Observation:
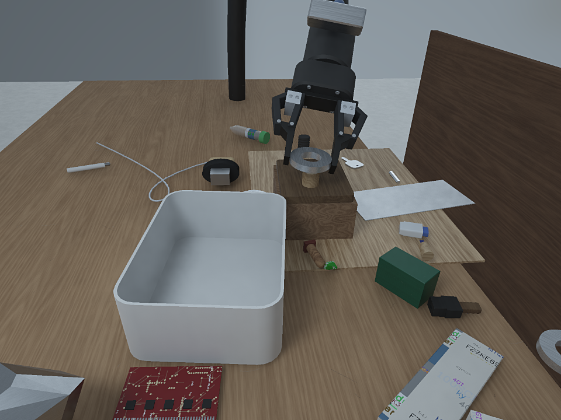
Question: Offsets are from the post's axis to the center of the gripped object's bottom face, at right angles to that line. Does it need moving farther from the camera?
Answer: Yes.
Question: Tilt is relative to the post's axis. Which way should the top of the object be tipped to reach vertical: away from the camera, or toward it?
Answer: away
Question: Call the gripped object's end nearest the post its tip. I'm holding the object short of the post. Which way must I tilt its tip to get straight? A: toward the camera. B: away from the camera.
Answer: A
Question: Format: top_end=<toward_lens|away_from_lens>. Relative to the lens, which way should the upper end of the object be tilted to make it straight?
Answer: top_end=away_from_lens
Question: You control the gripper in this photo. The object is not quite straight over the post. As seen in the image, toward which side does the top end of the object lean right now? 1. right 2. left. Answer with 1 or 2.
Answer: 1
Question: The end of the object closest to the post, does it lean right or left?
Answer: It leans left.
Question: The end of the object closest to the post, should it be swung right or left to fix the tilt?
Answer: It should be swung right.
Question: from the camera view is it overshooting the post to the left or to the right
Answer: to the left
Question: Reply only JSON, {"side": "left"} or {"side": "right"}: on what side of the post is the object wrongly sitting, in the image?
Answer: {"side": "left"}
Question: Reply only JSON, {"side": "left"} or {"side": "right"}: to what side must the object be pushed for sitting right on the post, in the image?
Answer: {"side": "right"}
